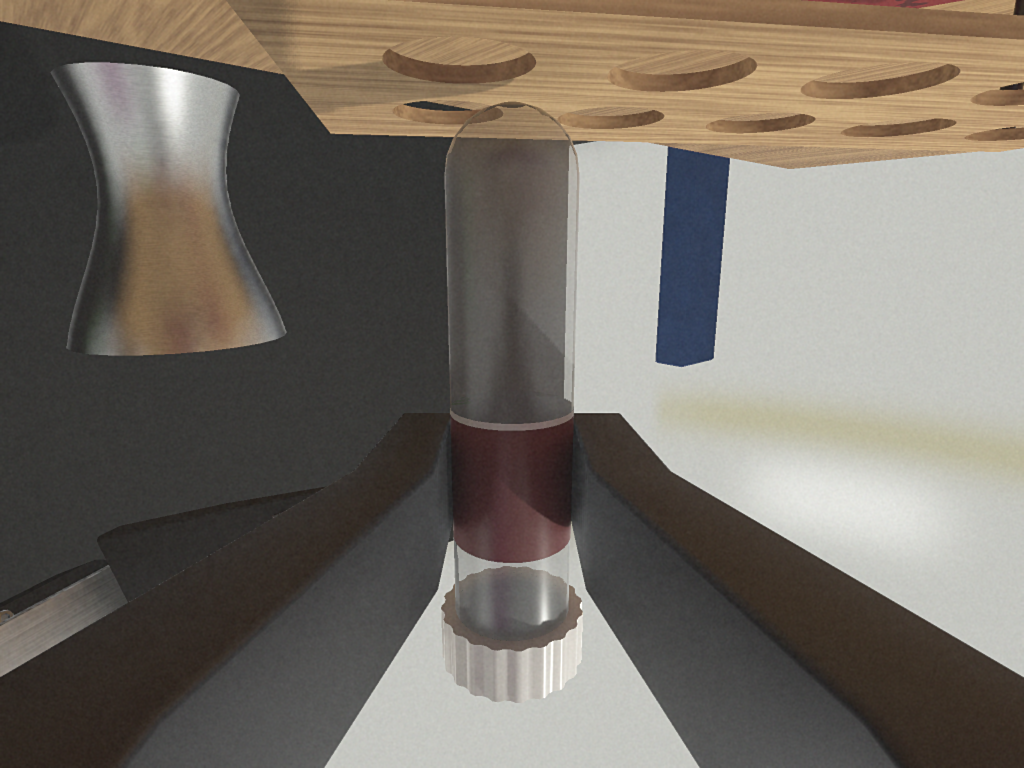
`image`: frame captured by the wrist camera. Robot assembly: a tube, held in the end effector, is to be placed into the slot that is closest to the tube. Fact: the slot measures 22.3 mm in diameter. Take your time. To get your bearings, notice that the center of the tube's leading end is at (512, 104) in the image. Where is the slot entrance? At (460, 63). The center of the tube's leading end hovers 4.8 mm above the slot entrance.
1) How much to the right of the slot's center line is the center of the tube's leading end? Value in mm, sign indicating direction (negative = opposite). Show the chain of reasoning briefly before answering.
Tip at (512, 104), slot at (460, 63)
Gap along the axis ≈ 4.8 mm
Pushed straight in, it lands at (512, 70)
Its miss has a component of 52.0 px to the right
Scale that way ≈ 6.72 px/mm
Offset = 52.0 / 6.72 = 7.7 mm
Final answer: +7.7
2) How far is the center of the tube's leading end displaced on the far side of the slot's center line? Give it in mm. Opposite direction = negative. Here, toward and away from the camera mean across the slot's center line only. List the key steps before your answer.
Tip at (512, 104), slot at (460, 63)
Gap along the axis ≈ 4.8 mm
Pushed straight in, it lands at (512, 70)
Its miss has a component of 6.8 px further from the camera
Scale that way ≈ 1.99 px/mm
Offset = 6.8 / 1.99 = 3.4 mm
Final answer: +3.4
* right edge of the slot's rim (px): (535, 64)
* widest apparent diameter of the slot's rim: 154 px
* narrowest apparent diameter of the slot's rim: 46 px
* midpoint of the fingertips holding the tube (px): (512, 461)
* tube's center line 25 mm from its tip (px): (512, 270)
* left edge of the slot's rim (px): (383, 62)
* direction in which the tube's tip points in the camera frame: [0.00, -0.97, -0.23]
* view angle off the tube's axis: 78°
